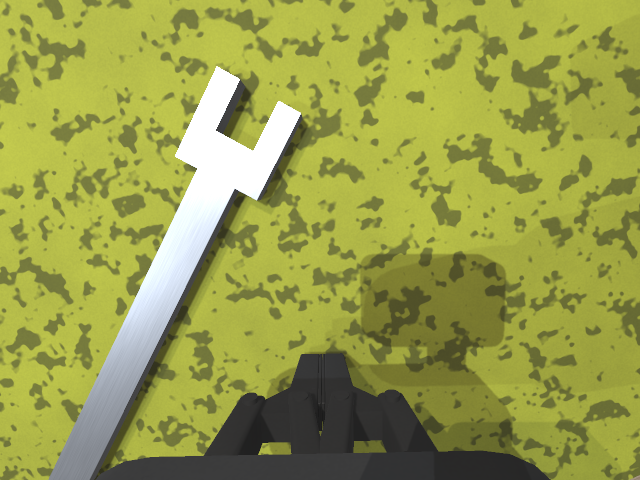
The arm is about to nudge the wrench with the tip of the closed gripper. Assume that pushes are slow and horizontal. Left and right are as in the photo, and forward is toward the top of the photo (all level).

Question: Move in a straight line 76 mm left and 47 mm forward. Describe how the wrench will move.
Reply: It slides, and turns counterclockwise by about 20° (seen from above).
